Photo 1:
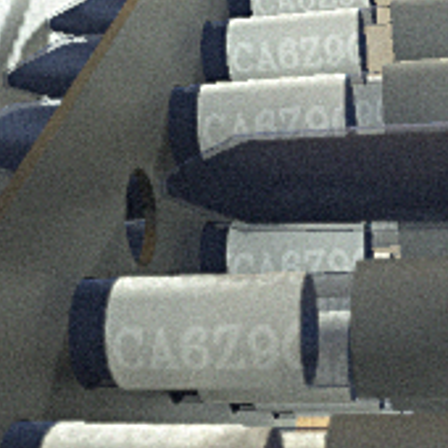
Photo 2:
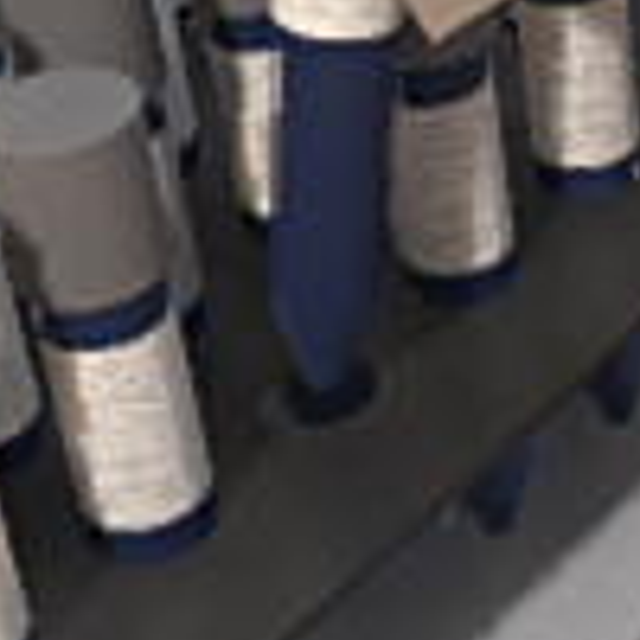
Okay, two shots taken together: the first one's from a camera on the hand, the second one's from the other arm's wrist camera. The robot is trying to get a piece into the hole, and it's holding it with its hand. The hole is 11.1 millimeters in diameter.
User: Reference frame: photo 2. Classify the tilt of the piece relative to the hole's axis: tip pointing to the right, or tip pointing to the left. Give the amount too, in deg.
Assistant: 11 degrees left
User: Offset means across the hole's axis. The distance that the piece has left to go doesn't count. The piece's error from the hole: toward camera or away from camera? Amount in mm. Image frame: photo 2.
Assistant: Toward camera, 3 mm.
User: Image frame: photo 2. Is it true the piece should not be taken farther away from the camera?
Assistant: No
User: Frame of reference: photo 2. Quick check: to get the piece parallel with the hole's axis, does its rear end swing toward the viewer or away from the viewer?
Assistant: Toward
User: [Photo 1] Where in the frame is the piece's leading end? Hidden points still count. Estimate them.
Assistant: x=164, y=186
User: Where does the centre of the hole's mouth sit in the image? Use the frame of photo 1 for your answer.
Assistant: x=141, y=217
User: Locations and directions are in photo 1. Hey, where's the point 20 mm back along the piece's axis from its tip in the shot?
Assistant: x=337, y=179
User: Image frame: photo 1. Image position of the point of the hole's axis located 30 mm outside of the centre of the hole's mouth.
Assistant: x=415, y=205
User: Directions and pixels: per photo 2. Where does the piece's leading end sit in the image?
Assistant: x=324, y=383
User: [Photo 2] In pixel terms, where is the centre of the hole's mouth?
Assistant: x=316, y=389
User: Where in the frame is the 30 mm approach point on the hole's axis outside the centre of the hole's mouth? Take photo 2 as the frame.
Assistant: x=261, y=100
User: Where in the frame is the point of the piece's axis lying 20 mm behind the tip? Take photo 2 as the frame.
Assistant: x=332, y=180
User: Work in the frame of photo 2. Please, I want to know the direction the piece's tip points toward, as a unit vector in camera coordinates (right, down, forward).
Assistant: [-0.12, 0.89, 0.44]
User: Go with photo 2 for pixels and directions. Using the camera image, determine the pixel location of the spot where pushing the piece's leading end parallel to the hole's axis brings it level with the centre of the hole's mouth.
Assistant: x=329, y=409
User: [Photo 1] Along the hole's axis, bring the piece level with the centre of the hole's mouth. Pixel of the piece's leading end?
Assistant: x=139, y=187
